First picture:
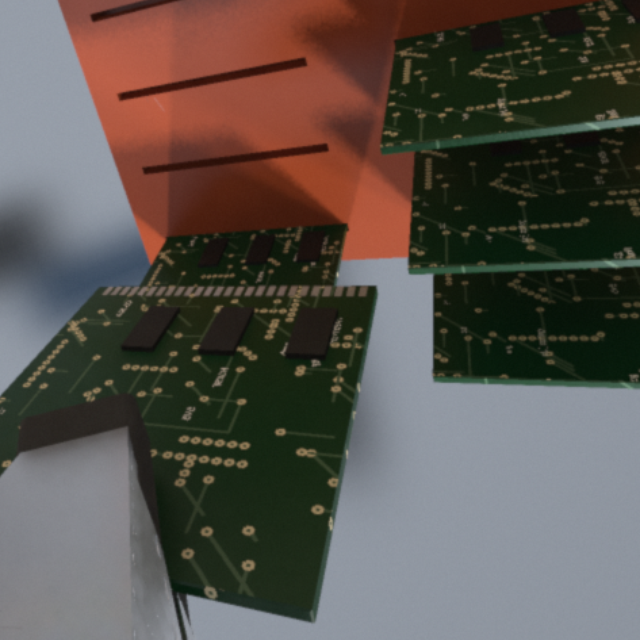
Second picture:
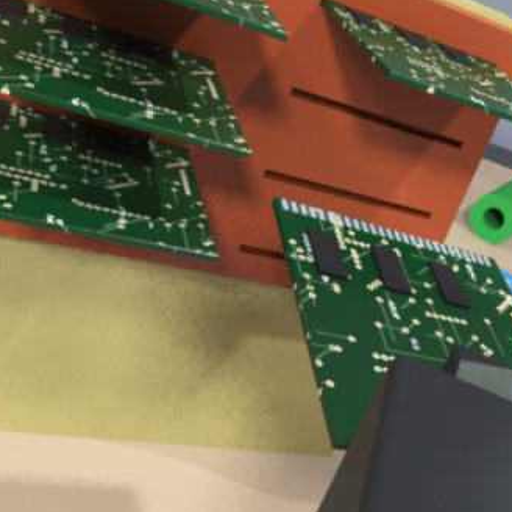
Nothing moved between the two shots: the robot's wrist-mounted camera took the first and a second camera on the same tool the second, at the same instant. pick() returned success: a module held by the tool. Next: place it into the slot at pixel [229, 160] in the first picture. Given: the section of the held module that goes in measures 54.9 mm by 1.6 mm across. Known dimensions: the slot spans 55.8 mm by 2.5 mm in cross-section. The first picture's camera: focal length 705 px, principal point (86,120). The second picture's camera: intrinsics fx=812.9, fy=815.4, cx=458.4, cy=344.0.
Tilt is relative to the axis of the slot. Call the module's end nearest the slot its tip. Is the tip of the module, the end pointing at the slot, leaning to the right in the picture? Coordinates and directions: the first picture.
Yes
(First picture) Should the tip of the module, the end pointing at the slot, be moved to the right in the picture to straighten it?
No
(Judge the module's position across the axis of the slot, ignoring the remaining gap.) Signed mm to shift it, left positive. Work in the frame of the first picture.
11.8 mm
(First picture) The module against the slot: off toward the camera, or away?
toward the camera
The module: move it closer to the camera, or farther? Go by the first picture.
Farther
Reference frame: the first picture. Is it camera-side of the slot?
Yes.
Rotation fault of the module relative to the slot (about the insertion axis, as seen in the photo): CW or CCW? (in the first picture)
CW
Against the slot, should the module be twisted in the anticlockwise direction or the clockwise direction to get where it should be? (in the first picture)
anticlockwise
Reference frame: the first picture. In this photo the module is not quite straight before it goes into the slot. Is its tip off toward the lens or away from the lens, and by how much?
Away from the lens, 7°
